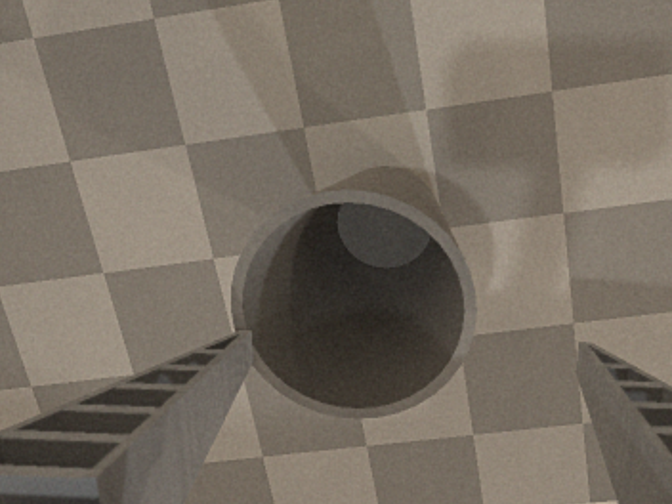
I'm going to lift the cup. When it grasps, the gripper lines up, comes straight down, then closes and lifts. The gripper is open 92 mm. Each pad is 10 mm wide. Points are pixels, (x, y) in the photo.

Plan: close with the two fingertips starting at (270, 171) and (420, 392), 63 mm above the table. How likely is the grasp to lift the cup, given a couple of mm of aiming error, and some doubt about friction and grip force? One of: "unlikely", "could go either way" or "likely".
likely
